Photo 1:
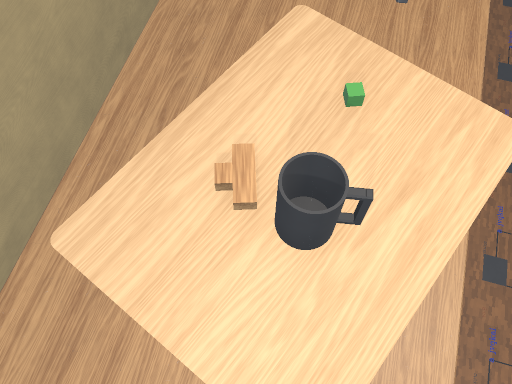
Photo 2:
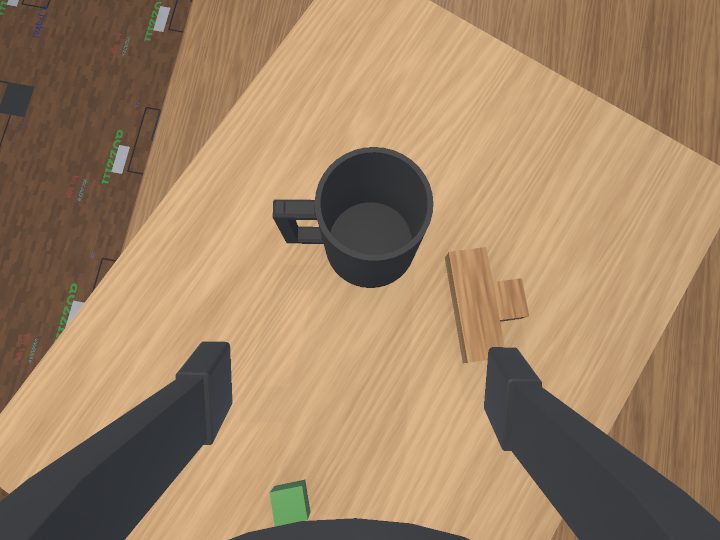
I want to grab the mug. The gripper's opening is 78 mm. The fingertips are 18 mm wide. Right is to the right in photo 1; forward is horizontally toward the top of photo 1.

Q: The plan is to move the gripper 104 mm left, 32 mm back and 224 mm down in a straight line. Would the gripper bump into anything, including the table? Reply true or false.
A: false
